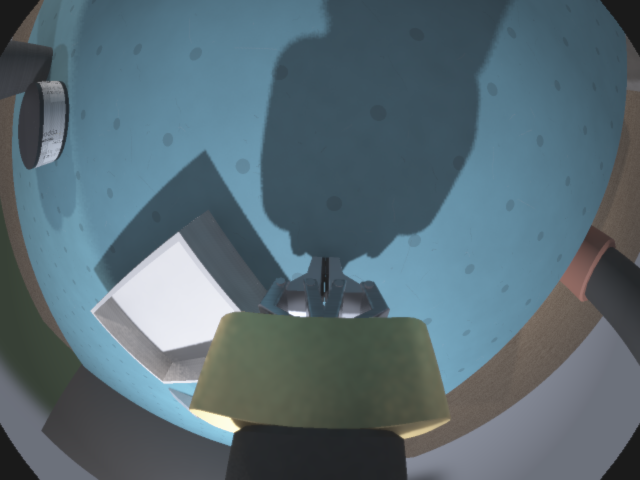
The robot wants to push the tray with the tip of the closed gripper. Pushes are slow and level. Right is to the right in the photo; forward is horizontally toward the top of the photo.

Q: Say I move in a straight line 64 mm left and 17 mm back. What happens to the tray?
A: It slides along with almost no turn.

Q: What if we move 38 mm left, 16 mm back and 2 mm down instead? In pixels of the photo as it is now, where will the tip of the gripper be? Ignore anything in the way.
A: (269, 288)

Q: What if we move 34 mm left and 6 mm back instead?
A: (271, 278)
